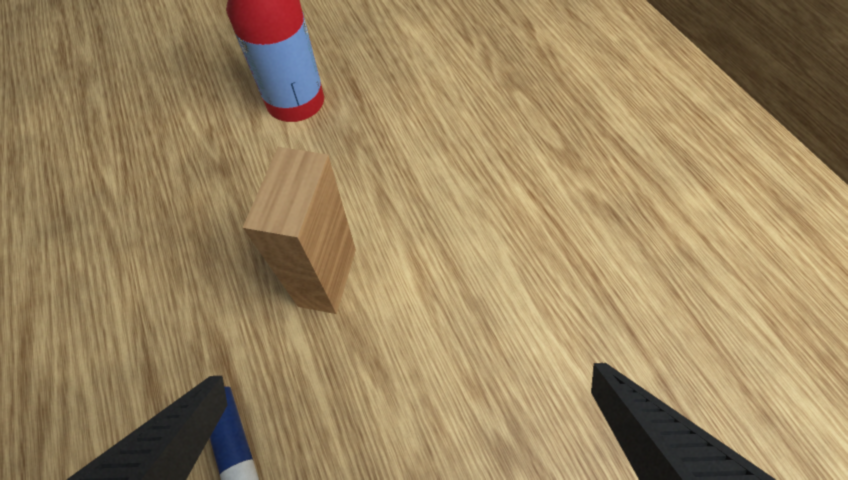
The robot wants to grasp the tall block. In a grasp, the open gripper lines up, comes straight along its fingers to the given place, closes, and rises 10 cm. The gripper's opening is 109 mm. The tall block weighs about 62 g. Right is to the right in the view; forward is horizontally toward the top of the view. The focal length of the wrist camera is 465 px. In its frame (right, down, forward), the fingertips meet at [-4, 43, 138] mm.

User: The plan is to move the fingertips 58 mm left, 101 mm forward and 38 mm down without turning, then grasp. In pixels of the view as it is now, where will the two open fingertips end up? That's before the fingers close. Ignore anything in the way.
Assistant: [176, 182] and [408, 176]

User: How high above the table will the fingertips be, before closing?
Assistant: 87 mm

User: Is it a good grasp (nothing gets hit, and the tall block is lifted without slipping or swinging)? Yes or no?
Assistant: Yes

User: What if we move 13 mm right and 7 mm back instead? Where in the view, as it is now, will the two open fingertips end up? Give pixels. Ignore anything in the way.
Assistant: [266, 416] and [642, 403]

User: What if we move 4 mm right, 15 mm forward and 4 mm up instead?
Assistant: [243, 335] and [601, 323]
